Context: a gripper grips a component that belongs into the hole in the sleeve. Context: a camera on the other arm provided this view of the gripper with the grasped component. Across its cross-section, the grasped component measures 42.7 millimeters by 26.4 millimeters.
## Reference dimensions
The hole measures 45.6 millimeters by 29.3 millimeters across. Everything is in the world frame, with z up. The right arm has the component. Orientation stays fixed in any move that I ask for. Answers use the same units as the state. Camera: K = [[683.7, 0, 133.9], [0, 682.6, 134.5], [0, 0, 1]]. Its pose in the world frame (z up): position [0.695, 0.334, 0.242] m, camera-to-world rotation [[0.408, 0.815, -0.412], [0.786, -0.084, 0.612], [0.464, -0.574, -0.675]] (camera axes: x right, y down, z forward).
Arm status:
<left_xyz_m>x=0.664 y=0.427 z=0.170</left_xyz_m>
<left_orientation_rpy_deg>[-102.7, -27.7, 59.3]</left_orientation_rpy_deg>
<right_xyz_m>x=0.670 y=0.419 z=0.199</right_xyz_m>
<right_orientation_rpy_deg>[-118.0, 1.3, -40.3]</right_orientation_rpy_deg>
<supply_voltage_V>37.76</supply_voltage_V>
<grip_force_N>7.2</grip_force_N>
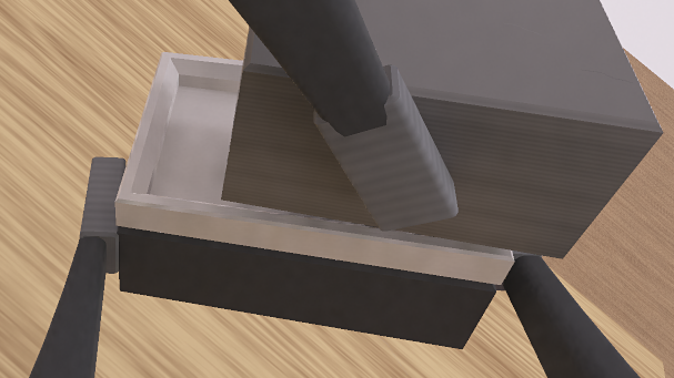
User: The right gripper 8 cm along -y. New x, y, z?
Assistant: x=0.670 y=0.339 z=0.199
